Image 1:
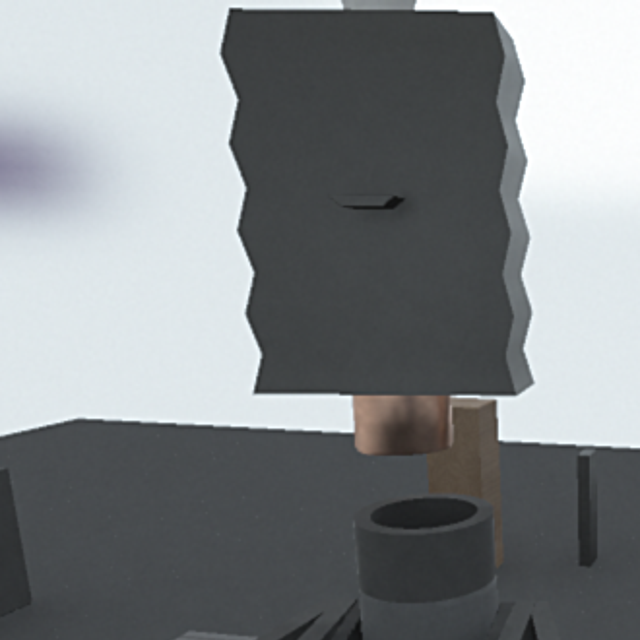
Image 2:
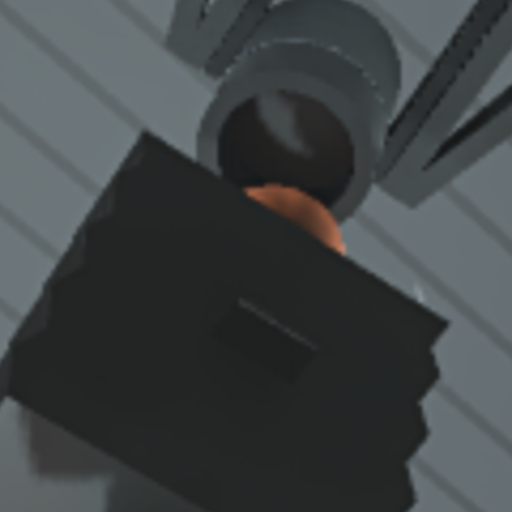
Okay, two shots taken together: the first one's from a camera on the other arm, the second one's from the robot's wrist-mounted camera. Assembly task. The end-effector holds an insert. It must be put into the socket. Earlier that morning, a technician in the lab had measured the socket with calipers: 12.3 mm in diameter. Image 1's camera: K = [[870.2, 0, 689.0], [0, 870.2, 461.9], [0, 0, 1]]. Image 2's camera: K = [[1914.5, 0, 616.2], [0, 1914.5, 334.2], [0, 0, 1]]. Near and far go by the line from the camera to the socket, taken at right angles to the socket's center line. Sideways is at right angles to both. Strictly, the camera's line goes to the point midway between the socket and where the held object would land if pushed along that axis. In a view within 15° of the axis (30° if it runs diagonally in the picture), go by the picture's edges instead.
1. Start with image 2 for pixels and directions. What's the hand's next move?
Swing the insert's rear end 3 degrees closer to the camera, pivoting on its leading end. Move the insert 2 mm left and 5 mm closer to the camera. Then push it straight in.
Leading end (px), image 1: [405, 447]
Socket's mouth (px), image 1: [424, 512]
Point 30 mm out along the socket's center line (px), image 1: [408, 250]
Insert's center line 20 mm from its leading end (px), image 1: [395, 278]
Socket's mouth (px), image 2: [285, 156]
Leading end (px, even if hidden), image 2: [278, 242]
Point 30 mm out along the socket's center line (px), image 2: [224, 302]
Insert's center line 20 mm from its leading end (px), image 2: [234, 356]
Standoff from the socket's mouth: 7 mm
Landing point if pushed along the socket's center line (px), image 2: [290, 211]
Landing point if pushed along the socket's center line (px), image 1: [408, 501]
